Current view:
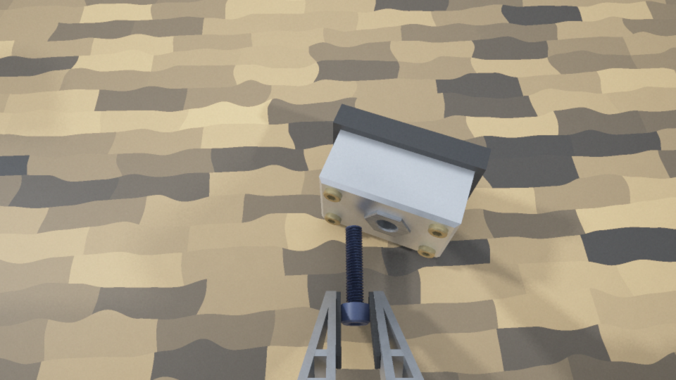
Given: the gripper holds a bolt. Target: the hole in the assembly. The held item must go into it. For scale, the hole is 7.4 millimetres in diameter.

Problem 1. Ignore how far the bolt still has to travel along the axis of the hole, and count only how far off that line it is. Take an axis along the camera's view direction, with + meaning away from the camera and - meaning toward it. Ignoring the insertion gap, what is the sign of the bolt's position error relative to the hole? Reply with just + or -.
+
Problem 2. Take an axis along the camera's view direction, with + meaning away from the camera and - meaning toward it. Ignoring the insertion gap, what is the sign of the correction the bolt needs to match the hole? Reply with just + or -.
-
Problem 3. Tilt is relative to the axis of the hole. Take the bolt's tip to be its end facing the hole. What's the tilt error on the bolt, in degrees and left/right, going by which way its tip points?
21° left
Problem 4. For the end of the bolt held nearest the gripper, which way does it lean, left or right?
right
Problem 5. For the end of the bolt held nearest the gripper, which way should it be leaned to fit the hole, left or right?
left
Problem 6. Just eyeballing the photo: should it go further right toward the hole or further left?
It should go further right.
